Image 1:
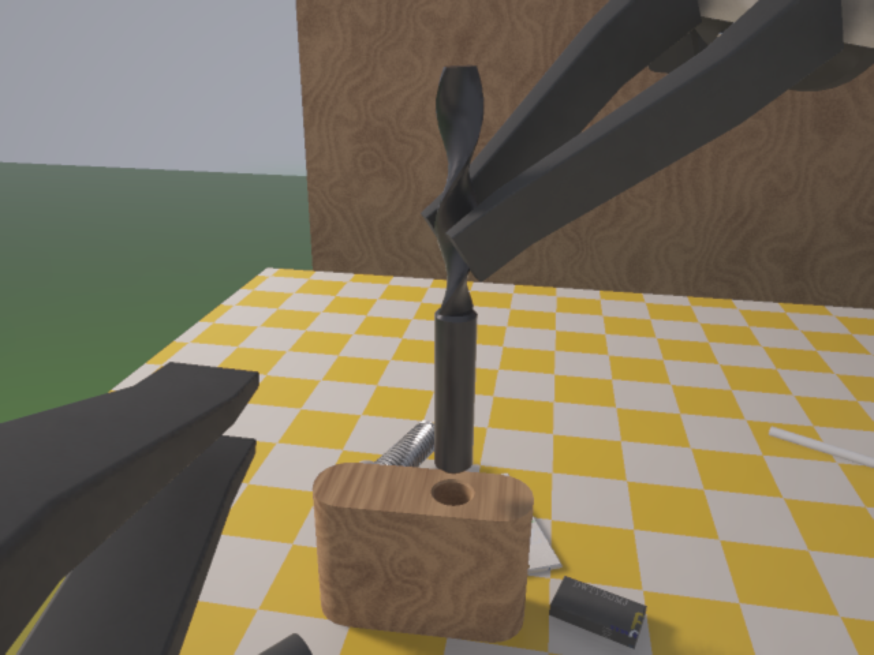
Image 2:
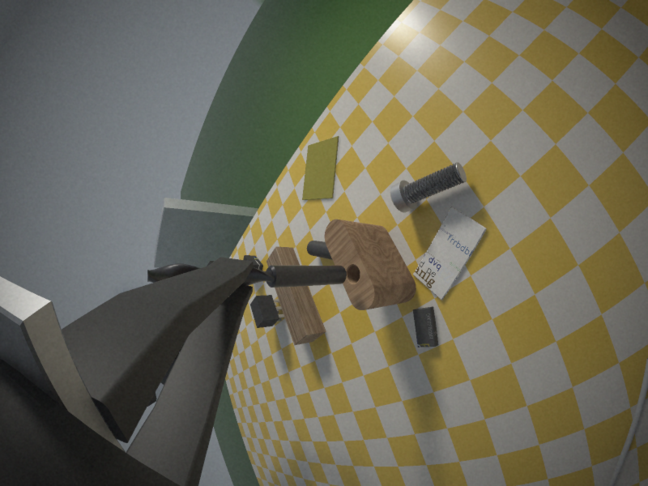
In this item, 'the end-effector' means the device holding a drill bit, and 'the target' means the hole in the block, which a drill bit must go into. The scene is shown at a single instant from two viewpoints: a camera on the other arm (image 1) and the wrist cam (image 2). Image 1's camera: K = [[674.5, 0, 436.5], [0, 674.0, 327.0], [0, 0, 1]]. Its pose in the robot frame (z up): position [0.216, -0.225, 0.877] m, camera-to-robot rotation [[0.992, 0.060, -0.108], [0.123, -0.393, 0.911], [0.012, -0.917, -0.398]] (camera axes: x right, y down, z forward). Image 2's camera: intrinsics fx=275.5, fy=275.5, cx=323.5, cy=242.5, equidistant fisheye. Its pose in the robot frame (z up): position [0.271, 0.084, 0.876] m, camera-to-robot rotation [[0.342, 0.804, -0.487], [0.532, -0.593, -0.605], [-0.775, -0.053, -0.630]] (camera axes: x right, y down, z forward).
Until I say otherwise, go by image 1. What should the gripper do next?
It's lined up and straight, so slide it straight in.
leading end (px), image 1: (453, 464)
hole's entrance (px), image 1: (452, 492)
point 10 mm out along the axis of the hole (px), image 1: (453, 467)
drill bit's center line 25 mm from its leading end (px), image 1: (454, 399)
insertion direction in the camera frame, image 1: [-0.01, 0.92, 0.40]
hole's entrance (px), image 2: (352, 274)
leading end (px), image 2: (341, 274)
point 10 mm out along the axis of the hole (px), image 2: (342, 274)
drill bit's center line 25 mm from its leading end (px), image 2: (312, 275)
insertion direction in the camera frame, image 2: [0.77, 0.05, 0.63]
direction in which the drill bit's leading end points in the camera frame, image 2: [0.78, 0.05, 0.62]
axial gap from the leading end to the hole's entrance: 11.2 mm
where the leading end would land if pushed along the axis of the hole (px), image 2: (352, 274)
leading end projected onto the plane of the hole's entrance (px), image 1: (452, 492)
